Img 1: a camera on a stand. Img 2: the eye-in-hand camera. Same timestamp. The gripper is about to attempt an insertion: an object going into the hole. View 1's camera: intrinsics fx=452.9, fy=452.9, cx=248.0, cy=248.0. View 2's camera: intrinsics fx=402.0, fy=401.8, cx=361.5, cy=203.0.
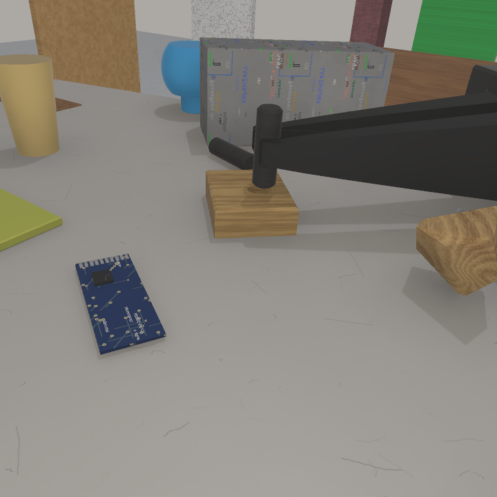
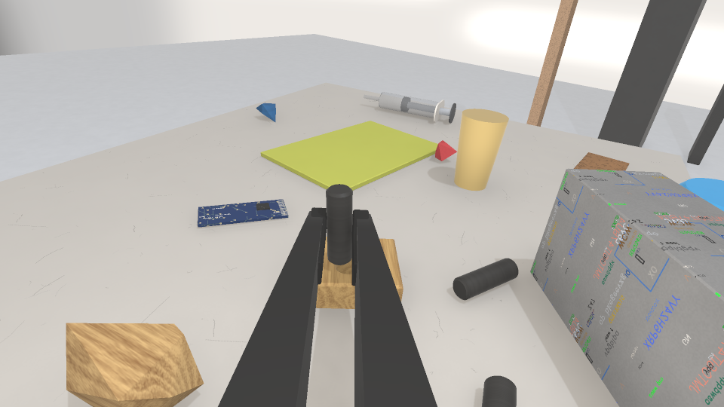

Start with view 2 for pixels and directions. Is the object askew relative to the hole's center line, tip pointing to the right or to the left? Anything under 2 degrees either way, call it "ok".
Right
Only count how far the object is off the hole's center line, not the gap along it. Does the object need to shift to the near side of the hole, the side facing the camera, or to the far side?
far
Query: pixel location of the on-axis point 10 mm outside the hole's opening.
(349, 247)
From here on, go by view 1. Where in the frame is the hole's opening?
(259, 187)
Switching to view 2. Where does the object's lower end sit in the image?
(339, 259)
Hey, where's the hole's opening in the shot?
(348, 264)
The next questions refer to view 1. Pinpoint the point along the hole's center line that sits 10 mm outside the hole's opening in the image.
(260, 168)
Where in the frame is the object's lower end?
(263, 184)
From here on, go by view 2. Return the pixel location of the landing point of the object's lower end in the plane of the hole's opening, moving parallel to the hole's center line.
(339, 265)
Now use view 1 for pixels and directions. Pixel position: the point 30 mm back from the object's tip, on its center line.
(268, 122)
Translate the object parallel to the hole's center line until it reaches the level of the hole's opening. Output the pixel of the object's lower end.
(263, 191)
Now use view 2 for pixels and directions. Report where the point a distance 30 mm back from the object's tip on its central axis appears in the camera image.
(339, 203)
